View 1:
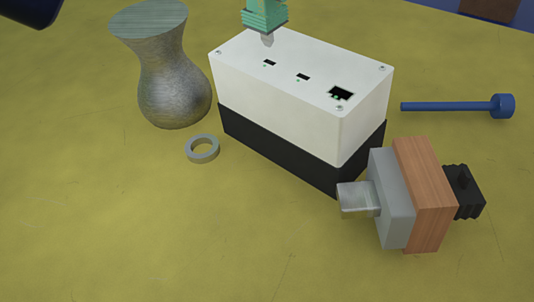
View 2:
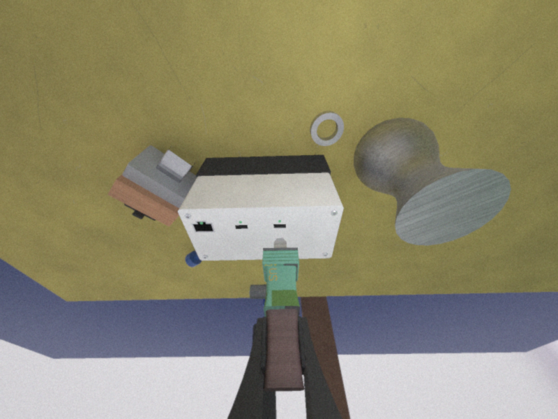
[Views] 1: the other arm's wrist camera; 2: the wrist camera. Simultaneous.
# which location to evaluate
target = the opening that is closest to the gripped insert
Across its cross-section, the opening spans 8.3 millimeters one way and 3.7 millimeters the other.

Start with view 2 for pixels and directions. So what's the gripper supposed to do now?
It's lined up and straight, so push it straight in.

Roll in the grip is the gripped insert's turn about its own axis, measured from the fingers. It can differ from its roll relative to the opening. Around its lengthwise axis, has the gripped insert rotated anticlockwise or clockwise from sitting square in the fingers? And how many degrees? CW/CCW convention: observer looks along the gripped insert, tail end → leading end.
0°

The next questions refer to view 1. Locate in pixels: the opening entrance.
(269, 62)

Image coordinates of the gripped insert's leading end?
(268, 46)

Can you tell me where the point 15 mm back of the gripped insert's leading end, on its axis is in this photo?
(265, 22)

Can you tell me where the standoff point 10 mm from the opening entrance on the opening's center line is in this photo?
(268, 47)

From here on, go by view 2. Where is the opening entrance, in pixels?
(279, 226)

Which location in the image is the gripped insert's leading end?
(280, 238)

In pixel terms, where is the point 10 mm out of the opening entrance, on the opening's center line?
(280, 237)

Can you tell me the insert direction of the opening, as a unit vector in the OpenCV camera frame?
[0.00, -0.64, 0.77]

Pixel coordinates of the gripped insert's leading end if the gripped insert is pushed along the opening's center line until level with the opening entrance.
(279, 226)

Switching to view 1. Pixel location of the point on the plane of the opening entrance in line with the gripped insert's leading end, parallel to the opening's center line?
(269, 62)

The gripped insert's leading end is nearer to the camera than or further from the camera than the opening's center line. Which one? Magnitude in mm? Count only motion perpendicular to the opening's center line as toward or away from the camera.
0.0 mm

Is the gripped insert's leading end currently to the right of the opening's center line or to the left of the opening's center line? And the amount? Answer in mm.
0.0 mm
